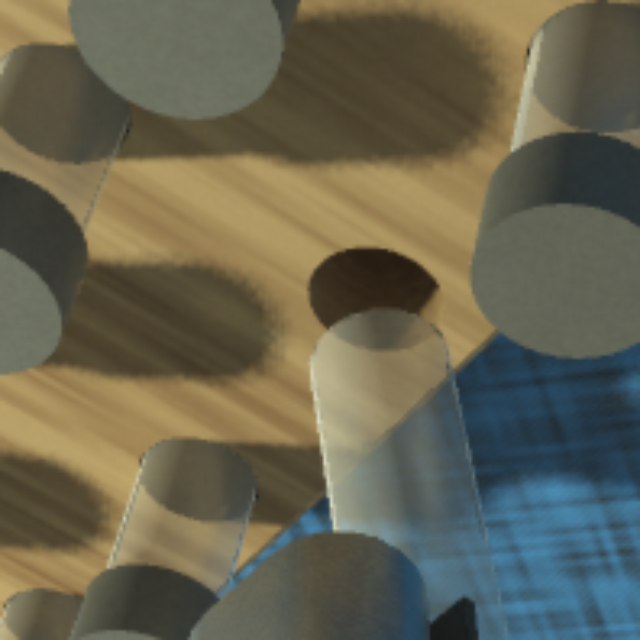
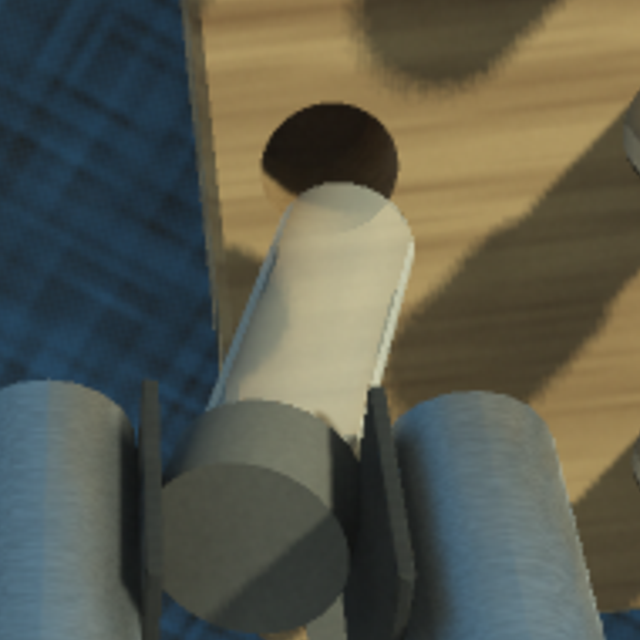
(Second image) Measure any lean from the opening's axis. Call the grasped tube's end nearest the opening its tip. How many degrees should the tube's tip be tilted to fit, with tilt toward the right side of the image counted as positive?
-17.0°

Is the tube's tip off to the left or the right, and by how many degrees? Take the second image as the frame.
The right, 17.0°

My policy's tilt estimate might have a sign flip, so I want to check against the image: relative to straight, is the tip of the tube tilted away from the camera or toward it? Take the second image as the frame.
The tip is tilted toward the camera.

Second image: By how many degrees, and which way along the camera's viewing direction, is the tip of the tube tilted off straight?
3.2° toward the camera

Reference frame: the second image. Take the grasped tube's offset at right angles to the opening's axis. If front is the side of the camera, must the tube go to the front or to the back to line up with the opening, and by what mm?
To the front, 3.6 mm.

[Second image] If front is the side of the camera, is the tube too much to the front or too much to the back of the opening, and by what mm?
Too much to the back, 3.6 mm.
